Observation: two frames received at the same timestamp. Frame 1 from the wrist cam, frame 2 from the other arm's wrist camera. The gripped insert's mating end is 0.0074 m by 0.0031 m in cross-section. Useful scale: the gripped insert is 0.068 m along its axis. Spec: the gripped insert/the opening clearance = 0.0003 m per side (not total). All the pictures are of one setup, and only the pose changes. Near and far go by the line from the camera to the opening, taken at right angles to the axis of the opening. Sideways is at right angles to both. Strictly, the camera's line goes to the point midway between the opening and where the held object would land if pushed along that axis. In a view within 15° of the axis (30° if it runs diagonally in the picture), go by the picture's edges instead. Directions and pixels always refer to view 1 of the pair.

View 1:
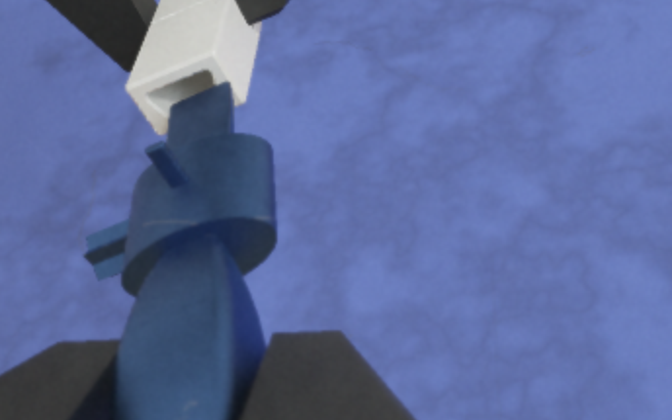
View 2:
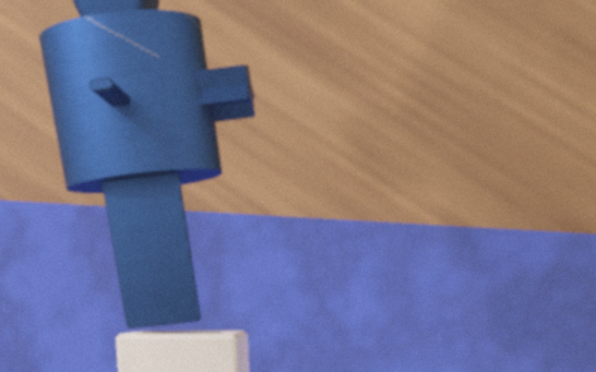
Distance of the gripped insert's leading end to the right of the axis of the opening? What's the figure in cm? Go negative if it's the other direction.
0.23

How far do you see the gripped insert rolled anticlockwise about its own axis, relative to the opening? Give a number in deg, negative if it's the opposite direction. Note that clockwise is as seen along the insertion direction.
-1

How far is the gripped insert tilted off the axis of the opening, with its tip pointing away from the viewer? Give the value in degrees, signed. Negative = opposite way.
3

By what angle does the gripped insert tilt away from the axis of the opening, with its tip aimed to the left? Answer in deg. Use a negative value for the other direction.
6
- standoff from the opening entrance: 0.07 cm

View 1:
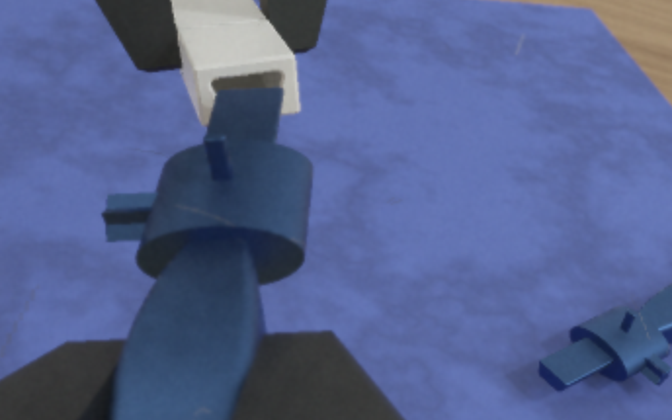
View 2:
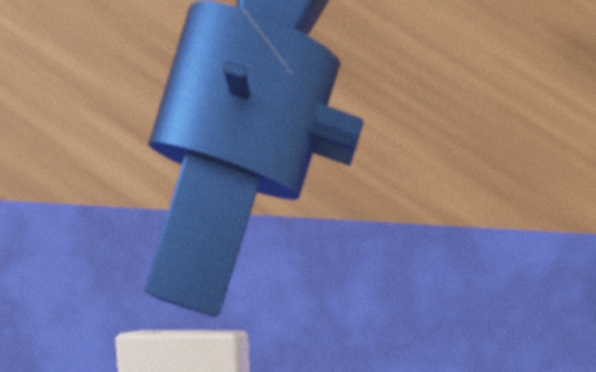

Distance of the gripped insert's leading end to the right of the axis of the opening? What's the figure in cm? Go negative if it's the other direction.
-0.01

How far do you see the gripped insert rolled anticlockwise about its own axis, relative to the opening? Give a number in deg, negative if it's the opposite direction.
3

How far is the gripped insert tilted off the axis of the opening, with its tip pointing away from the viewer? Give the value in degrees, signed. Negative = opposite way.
-3

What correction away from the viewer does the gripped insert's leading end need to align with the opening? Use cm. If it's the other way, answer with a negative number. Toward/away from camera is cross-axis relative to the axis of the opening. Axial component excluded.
-0.01

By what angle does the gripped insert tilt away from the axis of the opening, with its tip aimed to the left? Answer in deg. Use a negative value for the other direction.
-20
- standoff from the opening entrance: 0.25 cm

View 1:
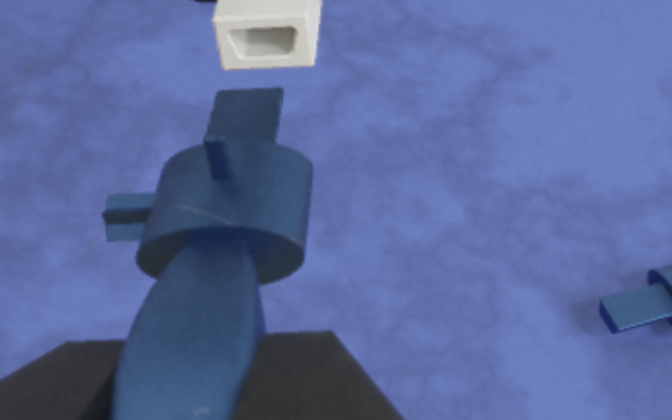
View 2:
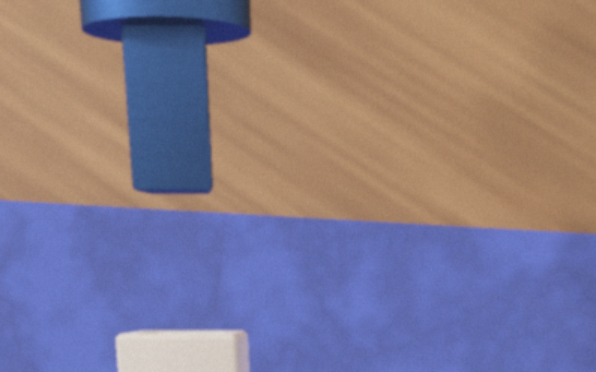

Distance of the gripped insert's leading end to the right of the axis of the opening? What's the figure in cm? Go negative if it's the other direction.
0.00

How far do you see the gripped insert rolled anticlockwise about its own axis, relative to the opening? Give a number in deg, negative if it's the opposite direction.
0

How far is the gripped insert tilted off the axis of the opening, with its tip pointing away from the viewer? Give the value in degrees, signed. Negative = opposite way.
0

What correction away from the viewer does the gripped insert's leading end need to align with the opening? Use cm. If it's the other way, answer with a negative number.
0.00

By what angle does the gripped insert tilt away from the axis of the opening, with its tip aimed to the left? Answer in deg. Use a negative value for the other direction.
0
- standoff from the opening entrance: 1.29 cm

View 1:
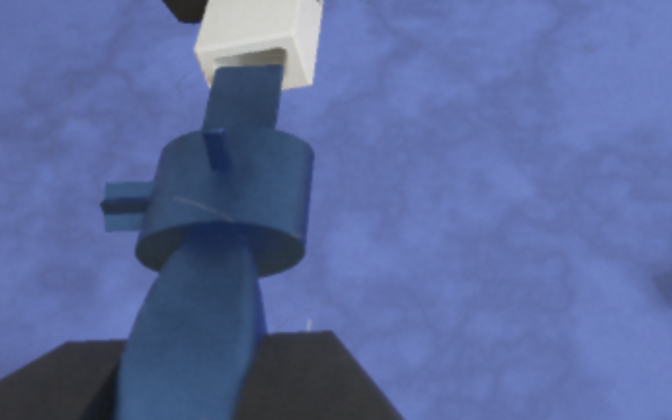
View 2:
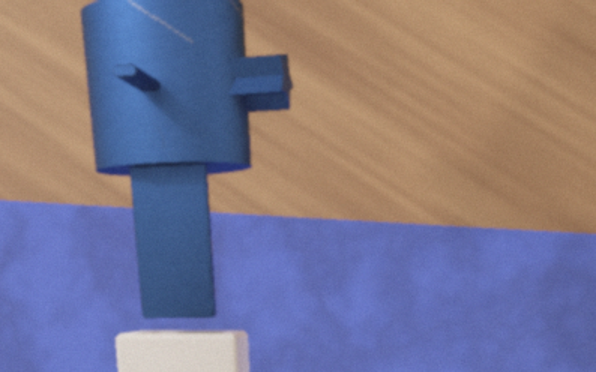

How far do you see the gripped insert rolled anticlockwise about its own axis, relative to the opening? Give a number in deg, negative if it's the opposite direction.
-9

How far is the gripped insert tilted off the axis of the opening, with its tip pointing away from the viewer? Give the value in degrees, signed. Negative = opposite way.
0

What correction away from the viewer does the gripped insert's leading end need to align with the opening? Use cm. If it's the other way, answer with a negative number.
-0.01

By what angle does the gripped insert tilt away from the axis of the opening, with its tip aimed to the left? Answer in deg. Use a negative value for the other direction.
1
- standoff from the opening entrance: 0.14 cm
